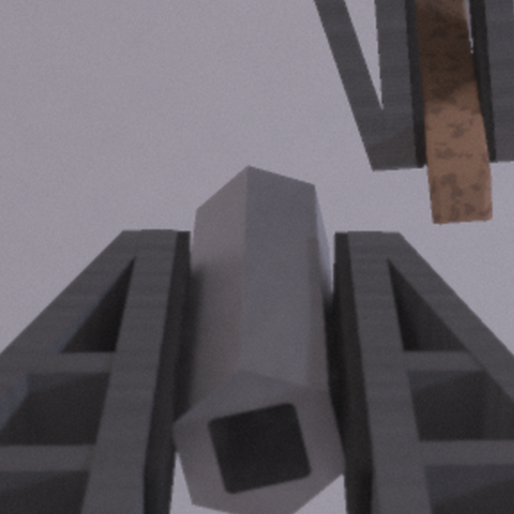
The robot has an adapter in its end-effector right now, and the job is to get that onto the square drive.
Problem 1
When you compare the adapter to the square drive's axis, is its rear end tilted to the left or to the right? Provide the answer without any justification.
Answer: Right
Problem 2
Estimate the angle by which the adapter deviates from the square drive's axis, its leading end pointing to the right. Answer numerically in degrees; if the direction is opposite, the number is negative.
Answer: -2
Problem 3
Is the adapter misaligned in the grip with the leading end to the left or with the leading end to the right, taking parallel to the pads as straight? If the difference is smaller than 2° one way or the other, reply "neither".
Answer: neither
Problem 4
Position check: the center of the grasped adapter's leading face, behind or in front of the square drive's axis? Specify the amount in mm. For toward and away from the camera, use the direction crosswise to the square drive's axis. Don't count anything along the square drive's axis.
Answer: 0 mm
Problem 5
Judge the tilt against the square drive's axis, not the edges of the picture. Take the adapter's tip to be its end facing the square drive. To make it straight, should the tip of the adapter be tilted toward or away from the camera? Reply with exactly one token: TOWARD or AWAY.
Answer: TOWARD
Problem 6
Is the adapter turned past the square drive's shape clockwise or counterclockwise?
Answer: counterclockwise
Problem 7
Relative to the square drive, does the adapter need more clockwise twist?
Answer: Yes.
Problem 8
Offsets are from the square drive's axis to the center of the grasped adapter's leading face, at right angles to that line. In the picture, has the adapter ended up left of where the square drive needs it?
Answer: Yes
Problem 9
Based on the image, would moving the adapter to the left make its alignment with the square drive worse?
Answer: Yes
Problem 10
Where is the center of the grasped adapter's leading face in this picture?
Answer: x=263, y=227
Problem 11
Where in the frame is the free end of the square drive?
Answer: x=462, y=204
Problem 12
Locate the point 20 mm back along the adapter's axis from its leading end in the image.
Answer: x=262, y=310
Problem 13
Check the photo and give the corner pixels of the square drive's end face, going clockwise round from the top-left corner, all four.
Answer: x=436, y=187, x=487, y=183, x=488, y=221, x=438, y=225
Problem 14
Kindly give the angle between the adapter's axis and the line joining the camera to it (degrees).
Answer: 22
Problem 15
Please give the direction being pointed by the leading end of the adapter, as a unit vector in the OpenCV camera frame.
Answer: [-0.14, -0.34, 0.93]
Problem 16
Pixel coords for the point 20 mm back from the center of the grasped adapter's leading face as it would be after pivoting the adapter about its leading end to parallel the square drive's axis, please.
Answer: x=260, y=368
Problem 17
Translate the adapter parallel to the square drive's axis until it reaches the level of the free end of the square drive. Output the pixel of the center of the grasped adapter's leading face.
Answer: x=263, y=213
